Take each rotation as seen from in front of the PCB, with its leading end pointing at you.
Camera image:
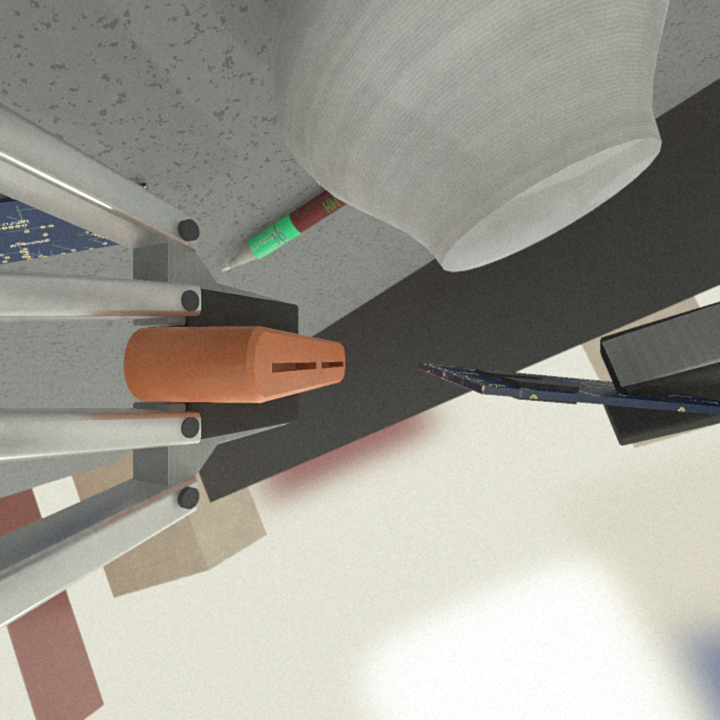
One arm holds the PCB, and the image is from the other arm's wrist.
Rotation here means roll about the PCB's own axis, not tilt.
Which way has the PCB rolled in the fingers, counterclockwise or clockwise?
Clockwise
